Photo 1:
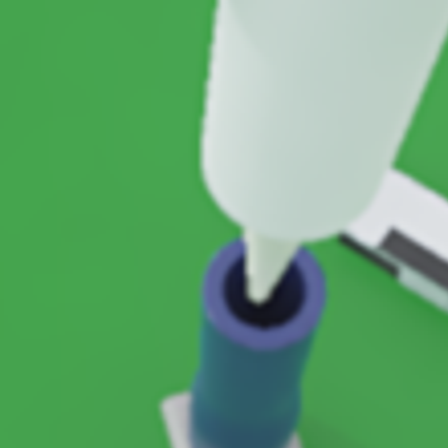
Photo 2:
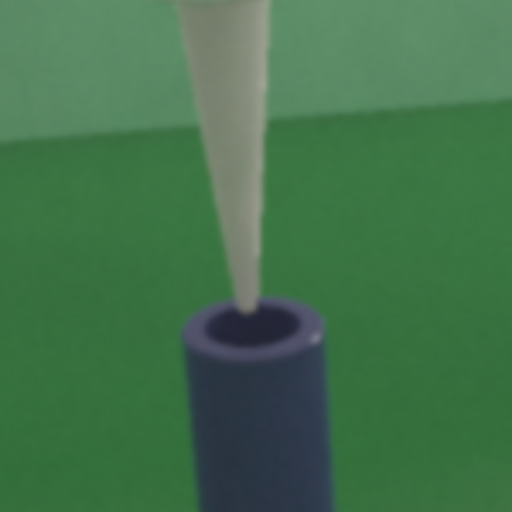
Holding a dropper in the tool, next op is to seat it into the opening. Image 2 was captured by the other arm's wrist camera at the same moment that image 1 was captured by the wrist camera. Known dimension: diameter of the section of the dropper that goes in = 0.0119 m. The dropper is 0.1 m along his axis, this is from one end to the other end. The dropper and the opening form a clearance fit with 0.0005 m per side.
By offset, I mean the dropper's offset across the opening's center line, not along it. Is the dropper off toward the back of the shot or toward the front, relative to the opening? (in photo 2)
Toward the back
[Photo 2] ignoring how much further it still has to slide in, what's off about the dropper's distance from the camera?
it's too far
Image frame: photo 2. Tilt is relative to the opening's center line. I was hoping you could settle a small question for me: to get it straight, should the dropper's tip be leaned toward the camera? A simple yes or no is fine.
Yes
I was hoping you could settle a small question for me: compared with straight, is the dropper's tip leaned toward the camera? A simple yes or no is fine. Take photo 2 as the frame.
No
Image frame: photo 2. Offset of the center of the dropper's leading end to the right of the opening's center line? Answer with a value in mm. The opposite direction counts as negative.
-0.5
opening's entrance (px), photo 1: (264, 289)
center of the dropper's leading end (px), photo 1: (258, 292)
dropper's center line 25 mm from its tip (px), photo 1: (275, 226)
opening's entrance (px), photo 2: (252, 325)
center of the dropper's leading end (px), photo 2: (247, 307)
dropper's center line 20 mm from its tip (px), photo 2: (235, 167)
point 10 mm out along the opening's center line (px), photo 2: (247, 255)
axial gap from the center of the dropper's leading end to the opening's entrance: 2.0 mm
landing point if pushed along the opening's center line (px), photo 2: (248, 321)
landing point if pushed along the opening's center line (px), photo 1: (257, 296)
